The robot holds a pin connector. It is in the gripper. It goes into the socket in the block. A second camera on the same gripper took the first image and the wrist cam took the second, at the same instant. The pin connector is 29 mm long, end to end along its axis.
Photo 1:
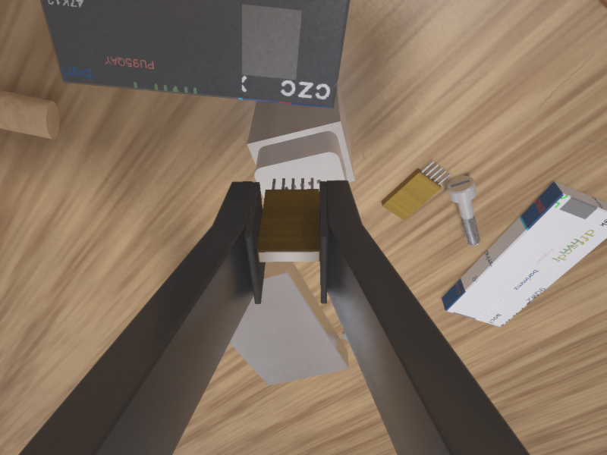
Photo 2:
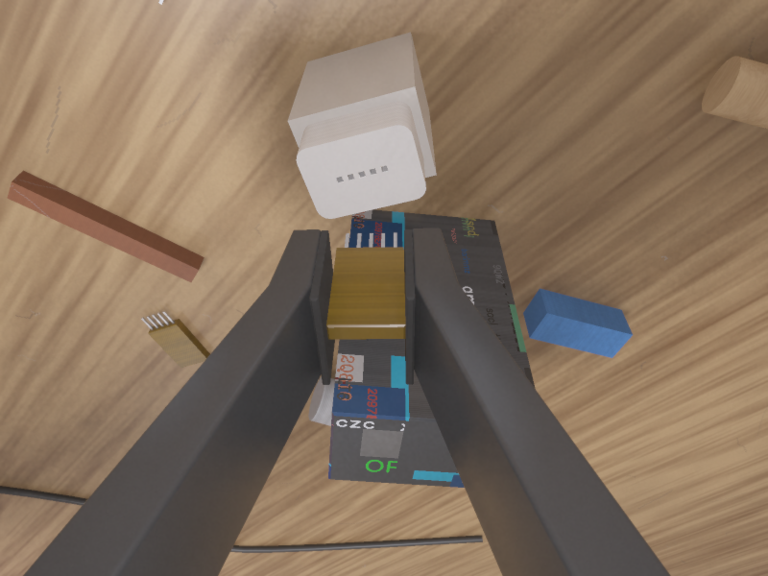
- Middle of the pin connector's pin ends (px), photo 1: (293, 179)
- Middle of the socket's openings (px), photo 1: (302, 185)
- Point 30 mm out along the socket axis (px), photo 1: (300, 256)
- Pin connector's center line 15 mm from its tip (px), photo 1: (291, 214)
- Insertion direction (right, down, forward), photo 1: [0.01, -0.66, 0.75]
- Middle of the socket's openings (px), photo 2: (361, 174)
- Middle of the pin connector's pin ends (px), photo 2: (371, 234)
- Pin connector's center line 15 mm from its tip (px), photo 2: (369, 279)
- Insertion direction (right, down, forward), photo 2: [0.01, -0.66, 0.75]
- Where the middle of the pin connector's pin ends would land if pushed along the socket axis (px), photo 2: (372, 209)
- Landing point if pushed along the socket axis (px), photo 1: (294, 159)
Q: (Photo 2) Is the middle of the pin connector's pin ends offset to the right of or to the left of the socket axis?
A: Right
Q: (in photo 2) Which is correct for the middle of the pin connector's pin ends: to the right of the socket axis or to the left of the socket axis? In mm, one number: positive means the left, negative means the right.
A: -3
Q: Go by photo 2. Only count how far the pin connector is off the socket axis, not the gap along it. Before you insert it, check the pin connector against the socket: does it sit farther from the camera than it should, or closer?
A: Farther
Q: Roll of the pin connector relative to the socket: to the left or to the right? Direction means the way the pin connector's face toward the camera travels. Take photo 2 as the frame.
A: Right
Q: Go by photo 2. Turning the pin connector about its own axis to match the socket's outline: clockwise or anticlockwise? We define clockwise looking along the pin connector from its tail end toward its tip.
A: Anticlockwise
